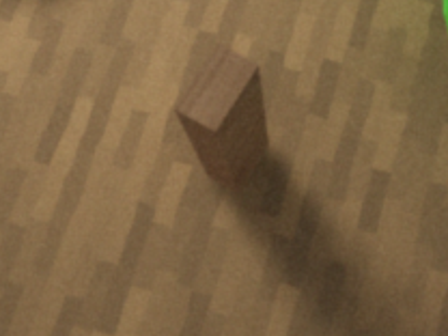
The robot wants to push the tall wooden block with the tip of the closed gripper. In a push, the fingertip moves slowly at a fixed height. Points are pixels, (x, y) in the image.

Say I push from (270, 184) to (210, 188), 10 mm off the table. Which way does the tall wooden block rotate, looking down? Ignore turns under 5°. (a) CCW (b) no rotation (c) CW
c
